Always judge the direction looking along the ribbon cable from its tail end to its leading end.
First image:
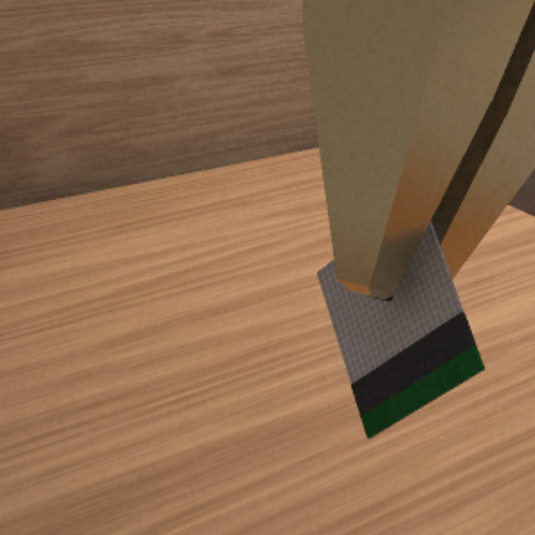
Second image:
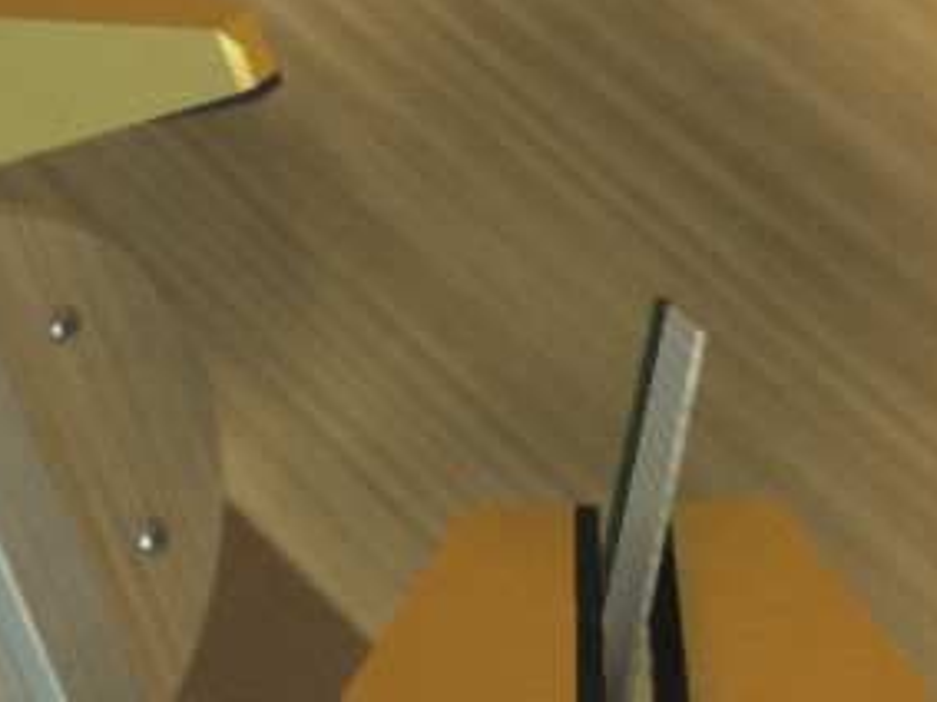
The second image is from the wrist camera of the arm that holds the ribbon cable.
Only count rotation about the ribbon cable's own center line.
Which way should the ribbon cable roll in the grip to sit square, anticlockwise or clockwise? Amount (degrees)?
Anticlockwise, 15°
